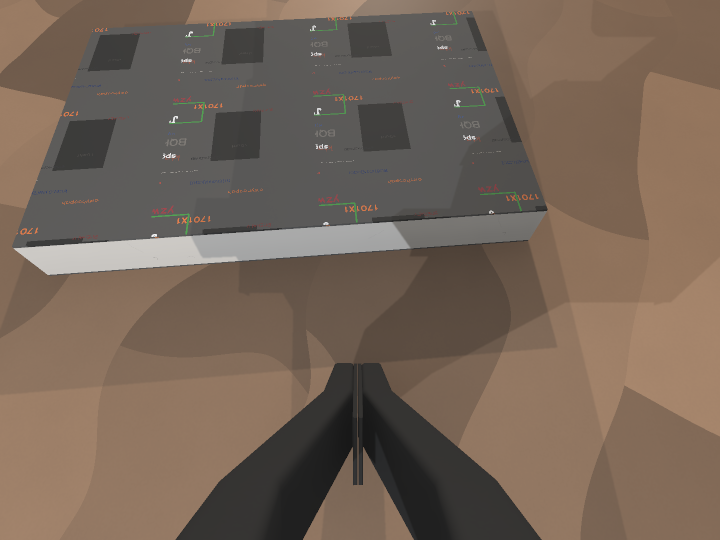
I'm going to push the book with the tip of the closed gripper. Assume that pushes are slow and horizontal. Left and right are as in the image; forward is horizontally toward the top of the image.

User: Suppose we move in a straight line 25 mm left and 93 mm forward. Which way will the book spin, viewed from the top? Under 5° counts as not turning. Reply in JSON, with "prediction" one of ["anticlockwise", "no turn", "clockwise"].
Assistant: {"prediction": "no turn"}

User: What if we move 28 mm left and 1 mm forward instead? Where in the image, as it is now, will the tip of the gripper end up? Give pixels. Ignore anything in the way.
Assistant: [271, 384]
